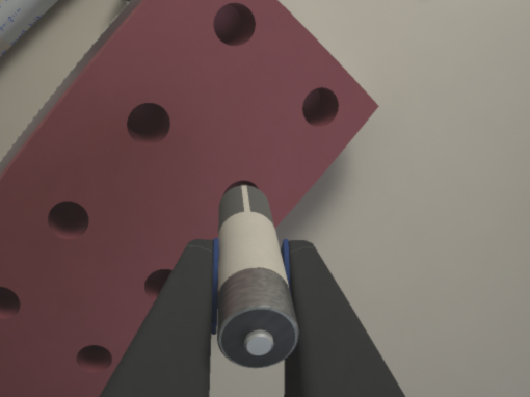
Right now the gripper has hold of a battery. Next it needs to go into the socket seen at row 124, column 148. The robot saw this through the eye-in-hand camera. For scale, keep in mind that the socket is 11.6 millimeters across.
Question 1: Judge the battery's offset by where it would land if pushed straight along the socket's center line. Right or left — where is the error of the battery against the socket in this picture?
Right

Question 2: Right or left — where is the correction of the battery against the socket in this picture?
Left

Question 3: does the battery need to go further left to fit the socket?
yes

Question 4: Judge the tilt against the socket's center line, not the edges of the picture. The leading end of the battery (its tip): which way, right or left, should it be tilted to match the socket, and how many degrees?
Left, 14°

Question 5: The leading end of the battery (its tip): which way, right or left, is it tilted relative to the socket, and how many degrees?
Right, 14°

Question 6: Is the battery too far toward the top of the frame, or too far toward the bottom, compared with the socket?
Too far toward the bottom
